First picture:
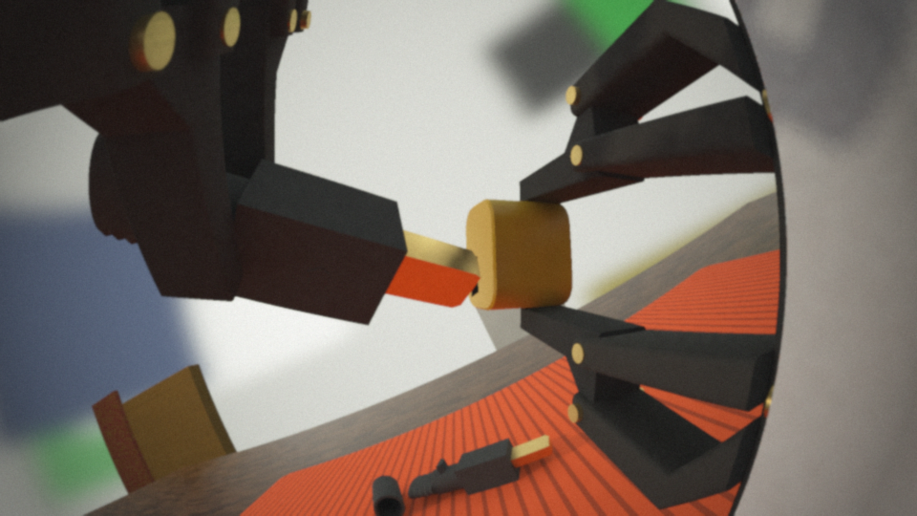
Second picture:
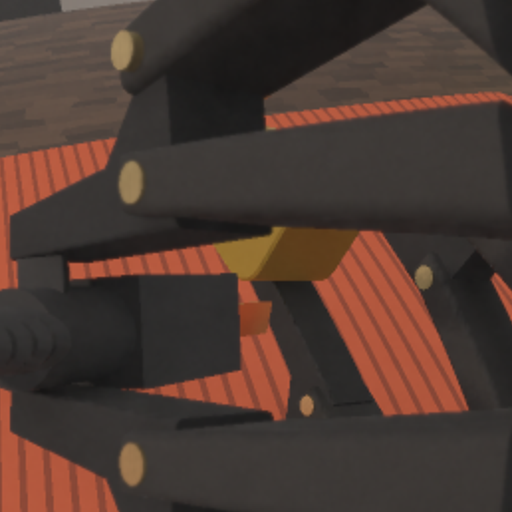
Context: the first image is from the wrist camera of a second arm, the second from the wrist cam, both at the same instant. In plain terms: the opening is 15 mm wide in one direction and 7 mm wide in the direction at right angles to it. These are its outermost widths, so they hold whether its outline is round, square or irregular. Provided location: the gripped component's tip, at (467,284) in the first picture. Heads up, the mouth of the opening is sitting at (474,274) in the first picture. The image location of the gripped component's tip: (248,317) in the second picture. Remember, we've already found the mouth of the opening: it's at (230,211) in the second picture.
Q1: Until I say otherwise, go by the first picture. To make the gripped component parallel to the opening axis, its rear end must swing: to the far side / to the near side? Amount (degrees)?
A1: far side, 14°

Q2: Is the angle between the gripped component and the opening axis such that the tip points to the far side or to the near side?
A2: far side

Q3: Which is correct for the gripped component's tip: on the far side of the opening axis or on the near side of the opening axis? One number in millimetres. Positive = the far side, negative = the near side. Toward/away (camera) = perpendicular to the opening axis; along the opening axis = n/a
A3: -31.6

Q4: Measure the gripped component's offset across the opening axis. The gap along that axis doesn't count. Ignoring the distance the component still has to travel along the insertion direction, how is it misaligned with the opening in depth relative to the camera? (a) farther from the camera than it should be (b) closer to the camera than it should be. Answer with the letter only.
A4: b

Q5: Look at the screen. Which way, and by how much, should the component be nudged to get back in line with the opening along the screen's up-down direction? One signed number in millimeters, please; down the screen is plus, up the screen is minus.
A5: -2.5 mm

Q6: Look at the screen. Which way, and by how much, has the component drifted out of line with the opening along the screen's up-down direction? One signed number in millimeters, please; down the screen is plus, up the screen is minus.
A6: +2.5 mm

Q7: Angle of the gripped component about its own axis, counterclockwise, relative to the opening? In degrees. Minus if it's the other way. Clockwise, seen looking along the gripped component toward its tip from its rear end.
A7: -43

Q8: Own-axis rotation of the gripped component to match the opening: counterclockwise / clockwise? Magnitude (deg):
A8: counterclockwise, 43°

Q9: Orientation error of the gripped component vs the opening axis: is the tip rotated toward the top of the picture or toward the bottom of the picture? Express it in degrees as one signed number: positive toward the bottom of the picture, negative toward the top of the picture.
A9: 13

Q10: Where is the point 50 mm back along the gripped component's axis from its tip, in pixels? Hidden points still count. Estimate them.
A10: (243,225)

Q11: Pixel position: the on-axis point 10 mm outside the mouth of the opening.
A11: (444,275)

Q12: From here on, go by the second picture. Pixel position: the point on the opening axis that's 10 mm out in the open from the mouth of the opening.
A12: (197,210)

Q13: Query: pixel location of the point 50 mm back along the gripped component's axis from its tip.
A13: (93,332)

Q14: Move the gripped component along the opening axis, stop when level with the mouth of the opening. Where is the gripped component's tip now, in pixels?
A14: (290,315)

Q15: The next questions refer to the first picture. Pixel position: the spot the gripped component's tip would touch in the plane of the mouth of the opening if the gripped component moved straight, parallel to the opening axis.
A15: (516,282)

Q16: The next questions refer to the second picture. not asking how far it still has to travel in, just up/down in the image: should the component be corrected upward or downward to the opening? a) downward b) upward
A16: b

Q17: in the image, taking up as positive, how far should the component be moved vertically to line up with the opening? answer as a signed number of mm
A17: +23.4 mm
